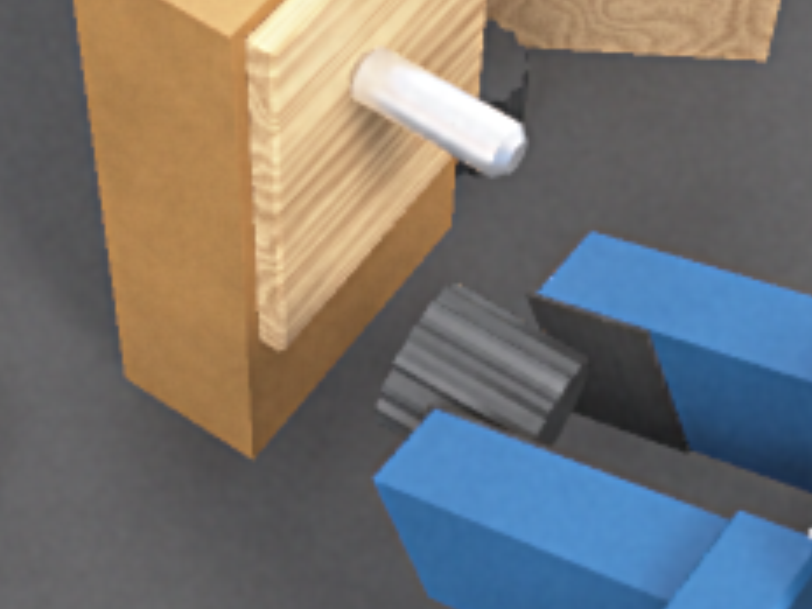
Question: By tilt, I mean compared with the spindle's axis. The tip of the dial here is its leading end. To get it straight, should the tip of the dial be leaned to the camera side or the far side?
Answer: Lean it 5° to the far side.
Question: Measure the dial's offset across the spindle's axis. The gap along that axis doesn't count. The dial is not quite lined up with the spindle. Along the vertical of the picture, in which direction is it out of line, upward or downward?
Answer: Downward
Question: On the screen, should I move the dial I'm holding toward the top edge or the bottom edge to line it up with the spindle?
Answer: top
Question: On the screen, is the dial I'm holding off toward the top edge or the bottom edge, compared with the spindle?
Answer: bottom
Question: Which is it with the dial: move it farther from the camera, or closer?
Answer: Move it farther from the camera, 3.9 mm.
